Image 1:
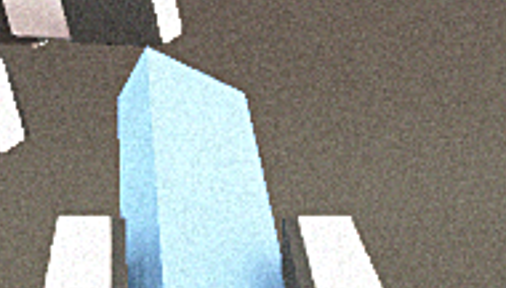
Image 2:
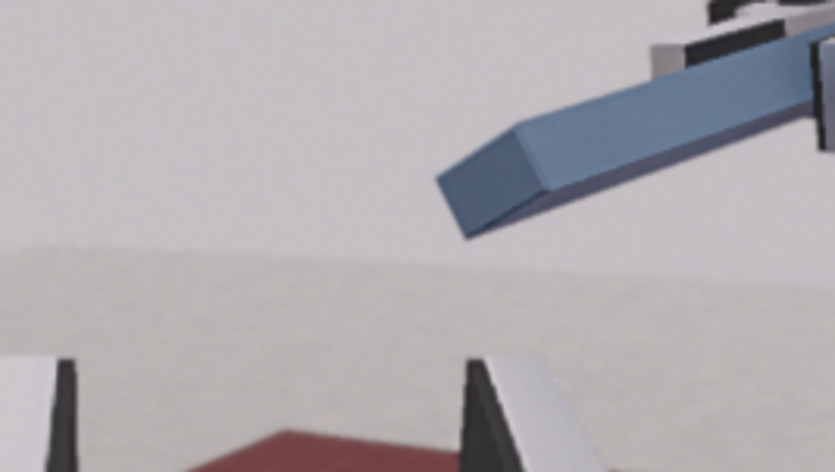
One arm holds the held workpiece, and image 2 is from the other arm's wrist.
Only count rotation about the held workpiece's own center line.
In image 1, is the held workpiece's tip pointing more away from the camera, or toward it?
away
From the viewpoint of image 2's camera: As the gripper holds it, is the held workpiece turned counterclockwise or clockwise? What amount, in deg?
27° counterclockwise
